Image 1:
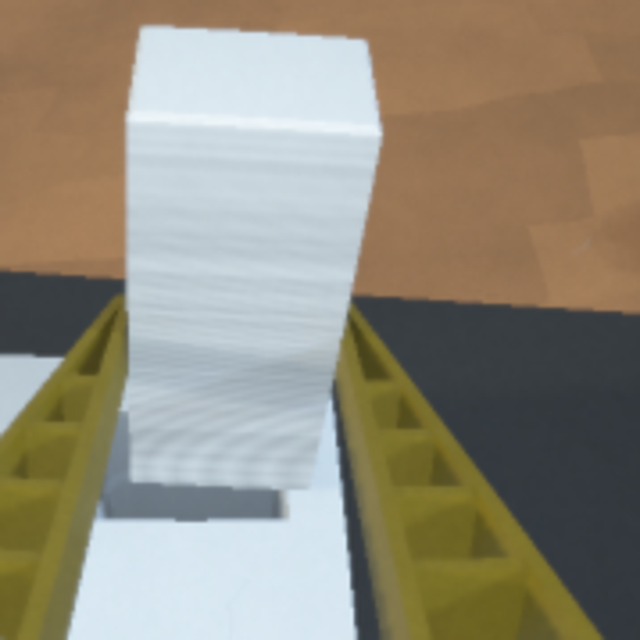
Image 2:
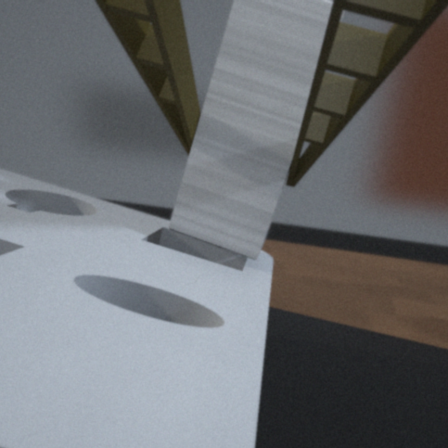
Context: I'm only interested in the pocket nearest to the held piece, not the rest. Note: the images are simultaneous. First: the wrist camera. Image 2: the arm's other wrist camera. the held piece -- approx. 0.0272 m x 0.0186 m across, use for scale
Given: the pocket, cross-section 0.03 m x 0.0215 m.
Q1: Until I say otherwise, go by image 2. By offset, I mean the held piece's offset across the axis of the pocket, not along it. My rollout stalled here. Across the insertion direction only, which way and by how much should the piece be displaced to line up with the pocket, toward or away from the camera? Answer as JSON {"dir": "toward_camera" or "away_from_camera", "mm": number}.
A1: {"dir": "toward_camera", "mm": 1.6}
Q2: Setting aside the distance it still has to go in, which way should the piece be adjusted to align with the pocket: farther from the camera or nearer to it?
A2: Nearer
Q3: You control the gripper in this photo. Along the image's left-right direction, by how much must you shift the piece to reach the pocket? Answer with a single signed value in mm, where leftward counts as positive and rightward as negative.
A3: +4.9 mm
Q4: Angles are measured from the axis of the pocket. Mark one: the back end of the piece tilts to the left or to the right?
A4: right
